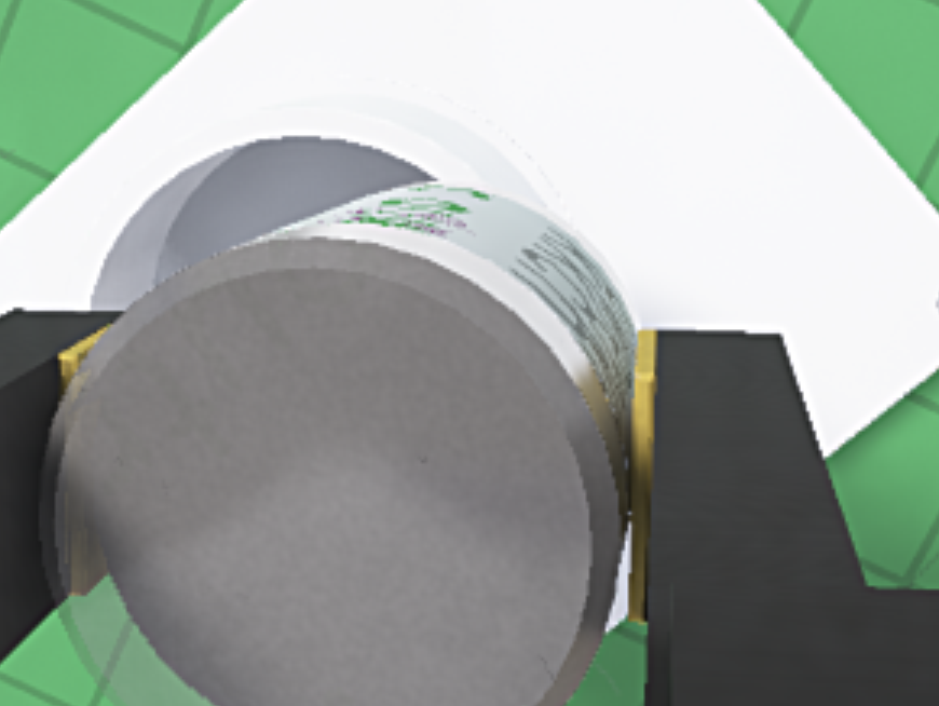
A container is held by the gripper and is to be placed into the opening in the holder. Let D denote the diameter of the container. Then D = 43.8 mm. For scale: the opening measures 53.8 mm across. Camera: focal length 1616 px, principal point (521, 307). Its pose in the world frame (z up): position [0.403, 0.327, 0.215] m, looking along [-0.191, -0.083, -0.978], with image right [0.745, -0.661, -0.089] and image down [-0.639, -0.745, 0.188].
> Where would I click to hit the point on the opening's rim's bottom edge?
(315, 586)

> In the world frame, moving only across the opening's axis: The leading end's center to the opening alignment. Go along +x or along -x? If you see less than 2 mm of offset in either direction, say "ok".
-x

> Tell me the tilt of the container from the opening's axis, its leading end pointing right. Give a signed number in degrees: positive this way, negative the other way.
1

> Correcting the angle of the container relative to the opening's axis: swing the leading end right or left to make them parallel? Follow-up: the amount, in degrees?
left, 1 degree

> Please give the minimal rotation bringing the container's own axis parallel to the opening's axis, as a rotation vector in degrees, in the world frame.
[3, -1, 0]

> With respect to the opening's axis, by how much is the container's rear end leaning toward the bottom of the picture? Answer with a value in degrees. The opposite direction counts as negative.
-2

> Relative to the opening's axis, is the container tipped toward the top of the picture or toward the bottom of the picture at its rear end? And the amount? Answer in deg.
up, 2 degrees

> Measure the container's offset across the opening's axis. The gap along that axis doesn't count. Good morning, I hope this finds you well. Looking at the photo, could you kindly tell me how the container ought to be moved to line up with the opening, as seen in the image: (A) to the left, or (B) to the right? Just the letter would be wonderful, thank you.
A

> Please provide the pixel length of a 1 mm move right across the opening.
8.5

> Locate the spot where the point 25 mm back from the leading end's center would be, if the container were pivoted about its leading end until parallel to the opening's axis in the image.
(418, 437)

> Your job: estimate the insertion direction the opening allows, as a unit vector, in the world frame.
[0.00, 0.00, -1.00]

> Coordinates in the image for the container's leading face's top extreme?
(451, 198)

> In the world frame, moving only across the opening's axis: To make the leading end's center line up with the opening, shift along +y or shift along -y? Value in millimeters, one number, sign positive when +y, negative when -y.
11.1

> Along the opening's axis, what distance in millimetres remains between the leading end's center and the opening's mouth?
7.3 mm

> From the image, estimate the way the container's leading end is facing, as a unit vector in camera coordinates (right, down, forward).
[0.11, -0.15, 0.98]

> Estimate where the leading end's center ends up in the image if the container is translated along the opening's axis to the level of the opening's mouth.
(460, 362)

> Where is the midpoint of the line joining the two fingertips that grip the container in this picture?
(390, 429)

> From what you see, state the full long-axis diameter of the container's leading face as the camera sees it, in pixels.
358 px

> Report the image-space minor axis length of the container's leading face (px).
346 px

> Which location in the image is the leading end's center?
(452, 377)

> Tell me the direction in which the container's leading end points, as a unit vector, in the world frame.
[-0.01, -0.05, -1.00]

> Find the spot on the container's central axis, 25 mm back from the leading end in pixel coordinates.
(411, 426)

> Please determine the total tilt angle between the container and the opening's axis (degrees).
3 degrees
